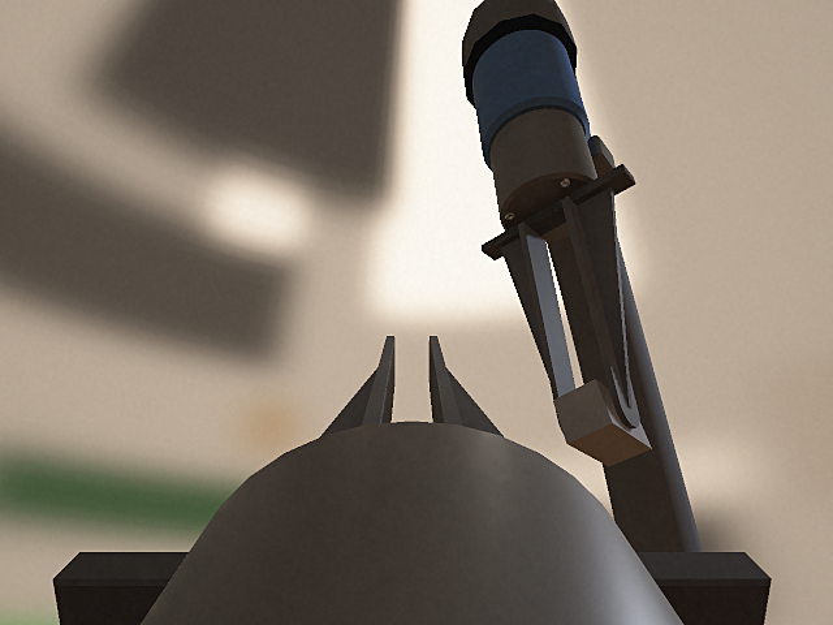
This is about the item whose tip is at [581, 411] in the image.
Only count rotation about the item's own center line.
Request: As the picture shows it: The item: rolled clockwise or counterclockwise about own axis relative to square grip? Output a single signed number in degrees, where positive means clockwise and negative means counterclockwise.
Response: -9.9

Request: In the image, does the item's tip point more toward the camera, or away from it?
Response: Toward
